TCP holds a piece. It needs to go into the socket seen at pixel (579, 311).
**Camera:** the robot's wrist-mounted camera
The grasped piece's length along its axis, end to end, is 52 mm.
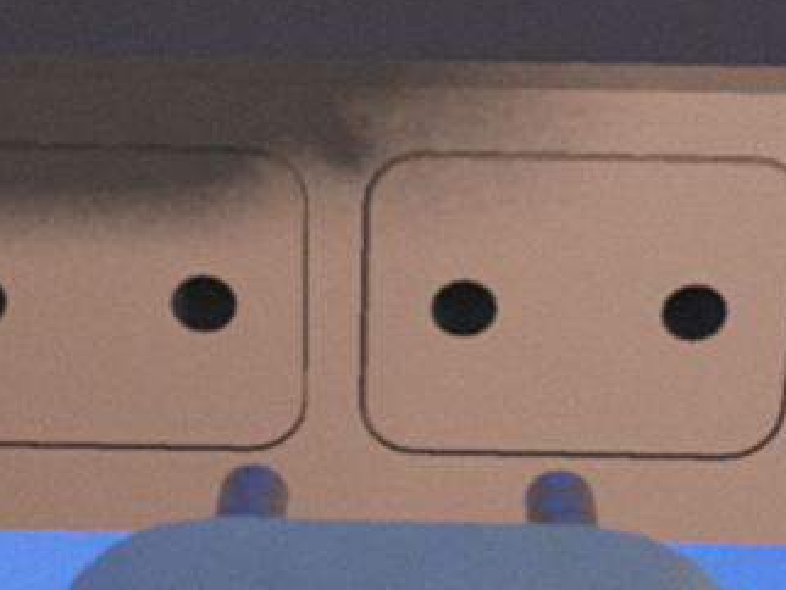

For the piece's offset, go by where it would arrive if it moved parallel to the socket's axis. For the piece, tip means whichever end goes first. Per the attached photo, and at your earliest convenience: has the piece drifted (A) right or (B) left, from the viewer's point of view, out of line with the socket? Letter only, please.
B
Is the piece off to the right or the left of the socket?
It's off to the left.
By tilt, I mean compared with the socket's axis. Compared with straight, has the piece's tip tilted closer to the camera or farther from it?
Farther from the camera.
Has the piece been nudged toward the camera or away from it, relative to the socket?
Toward it
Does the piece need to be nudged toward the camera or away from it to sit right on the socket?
Away from it
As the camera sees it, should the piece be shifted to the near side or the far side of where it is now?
the far side
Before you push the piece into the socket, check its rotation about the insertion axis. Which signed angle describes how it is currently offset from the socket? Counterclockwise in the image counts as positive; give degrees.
+2°
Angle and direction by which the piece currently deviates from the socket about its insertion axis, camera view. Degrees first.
2° counterclockwise
